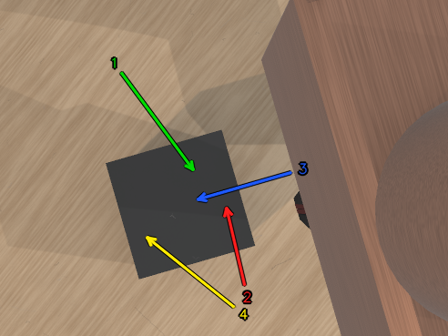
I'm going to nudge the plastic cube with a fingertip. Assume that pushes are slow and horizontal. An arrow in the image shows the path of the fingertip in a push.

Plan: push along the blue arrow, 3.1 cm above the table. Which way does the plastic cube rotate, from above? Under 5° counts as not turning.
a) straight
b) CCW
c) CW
a
